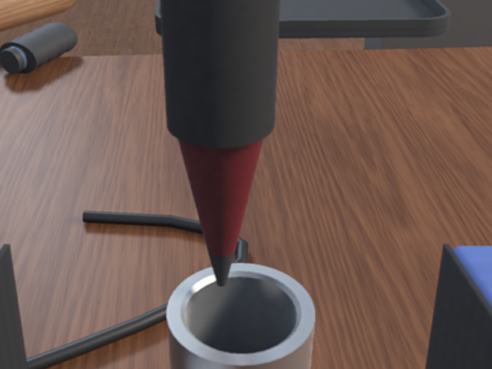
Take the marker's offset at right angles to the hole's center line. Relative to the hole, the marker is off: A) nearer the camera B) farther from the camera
B

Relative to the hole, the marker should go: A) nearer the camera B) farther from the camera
A

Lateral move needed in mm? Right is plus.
3.4 mm

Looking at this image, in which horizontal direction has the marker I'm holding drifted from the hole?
To the left.
